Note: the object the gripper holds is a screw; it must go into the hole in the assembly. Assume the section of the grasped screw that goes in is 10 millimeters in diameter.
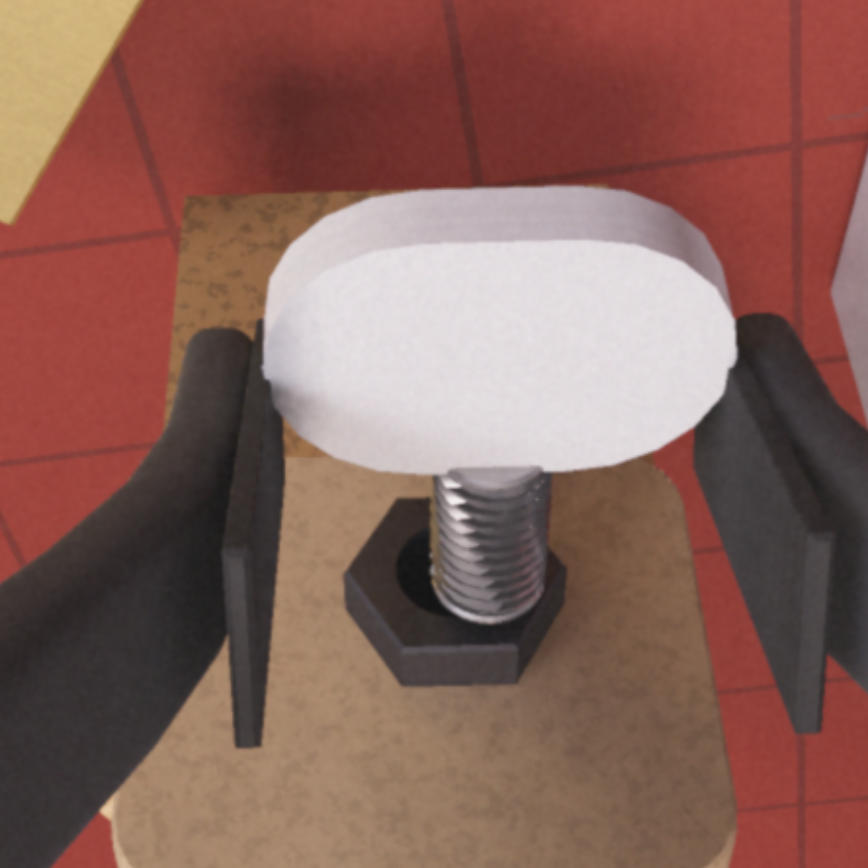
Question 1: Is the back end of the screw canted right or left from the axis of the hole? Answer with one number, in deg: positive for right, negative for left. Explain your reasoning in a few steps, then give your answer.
Leading end at (488, 579)
30 mm back along its center line: (496, 334)
If it were straight, that would be at (496, 334)
The difference has a component of 0.0 px left
At about 13.4 px/mm, that's 0.0 / 13.4 = 0.0 mm
Its back end leans asin(0.0 / 30) = 0° that way
=> 0

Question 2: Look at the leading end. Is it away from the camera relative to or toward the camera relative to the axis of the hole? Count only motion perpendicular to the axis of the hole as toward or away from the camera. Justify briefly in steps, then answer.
Leading end at (488, 579), hole at (455, 568)
Gap along the axis ≈ 1.6 mm
Pushed straight in, it lands at (487, 590)
Its miss has a component of 21.0 px toward the camera
Scale that way ≈ 9.2 px/mm
Offset = 21.0 / 9.2 = 2.3 mm
=> toward
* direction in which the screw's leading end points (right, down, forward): [0.02, 0.71, 0.70]
